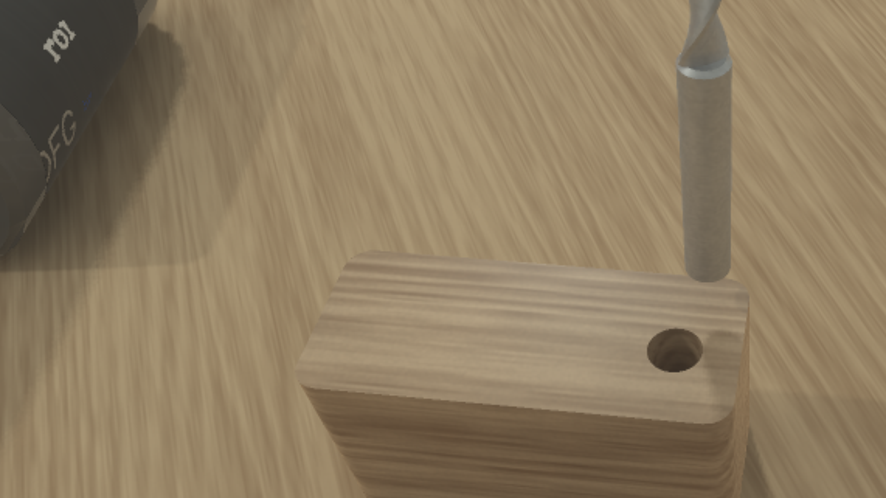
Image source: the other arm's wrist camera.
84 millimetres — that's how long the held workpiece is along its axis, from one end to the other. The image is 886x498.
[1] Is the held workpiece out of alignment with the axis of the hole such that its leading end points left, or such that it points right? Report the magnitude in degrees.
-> left, 1°
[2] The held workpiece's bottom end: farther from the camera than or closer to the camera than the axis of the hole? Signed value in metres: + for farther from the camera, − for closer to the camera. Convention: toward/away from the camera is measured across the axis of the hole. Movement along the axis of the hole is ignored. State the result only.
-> 0.0096
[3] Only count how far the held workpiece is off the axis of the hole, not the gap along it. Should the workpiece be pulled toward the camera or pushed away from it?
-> pulled
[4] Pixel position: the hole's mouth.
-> (674, 350)
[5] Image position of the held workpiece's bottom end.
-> (707, 268)
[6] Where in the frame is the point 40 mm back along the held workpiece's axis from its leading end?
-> (703, 40)
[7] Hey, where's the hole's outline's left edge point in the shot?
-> (646, 351)
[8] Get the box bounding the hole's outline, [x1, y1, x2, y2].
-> [646, 328, 703, 372]
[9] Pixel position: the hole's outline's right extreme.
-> (702, 348)
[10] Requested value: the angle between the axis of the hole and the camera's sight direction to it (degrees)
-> 39°
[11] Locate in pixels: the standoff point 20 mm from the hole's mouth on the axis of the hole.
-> (666, 257)
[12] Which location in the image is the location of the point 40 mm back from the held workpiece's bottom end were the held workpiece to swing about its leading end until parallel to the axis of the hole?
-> (697, 40)
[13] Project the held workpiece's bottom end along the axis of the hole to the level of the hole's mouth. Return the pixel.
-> (709, 299)
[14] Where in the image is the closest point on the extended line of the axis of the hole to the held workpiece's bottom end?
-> (672, 320)
